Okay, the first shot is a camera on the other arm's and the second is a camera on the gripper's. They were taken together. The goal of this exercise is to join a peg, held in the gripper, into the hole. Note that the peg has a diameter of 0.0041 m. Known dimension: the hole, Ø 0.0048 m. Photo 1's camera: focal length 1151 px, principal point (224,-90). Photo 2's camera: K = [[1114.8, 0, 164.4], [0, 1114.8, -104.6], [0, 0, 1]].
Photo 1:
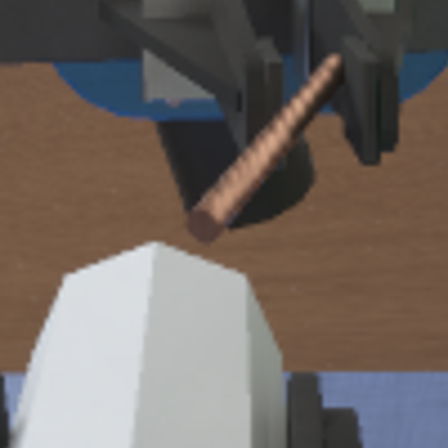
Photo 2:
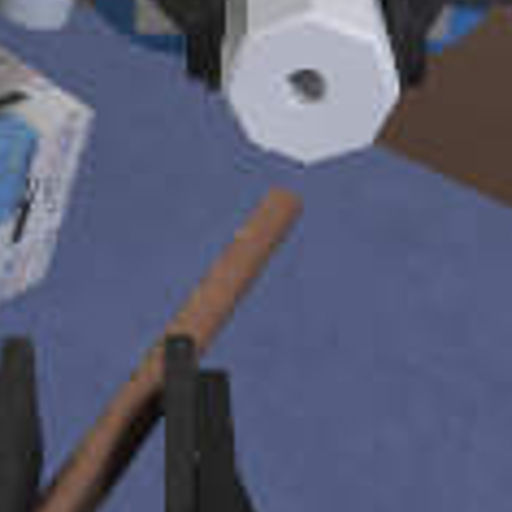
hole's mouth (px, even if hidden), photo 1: (164,343)
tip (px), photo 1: (202,226)
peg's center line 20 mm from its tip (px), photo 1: (268,149)
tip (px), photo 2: (283,204)
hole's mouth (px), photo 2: (304,89)
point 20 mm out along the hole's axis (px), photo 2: (311,188)
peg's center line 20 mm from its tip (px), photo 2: (200,320)
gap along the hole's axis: 22.6 mm
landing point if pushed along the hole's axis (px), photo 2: (279,90)
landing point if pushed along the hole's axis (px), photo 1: (198,345)

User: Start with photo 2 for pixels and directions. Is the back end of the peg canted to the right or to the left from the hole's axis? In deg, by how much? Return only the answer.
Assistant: 23° left

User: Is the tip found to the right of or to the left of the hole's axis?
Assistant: left

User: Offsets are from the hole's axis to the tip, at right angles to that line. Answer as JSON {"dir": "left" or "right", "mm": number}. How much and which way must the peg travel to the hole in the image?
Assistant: {"dir": "right", "mm": 3.1}

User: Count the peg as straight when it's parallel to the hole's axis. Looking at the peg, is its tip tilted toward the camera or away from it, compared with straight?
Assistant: away

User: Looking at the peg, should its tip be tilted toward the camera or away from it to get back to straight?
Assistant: toward
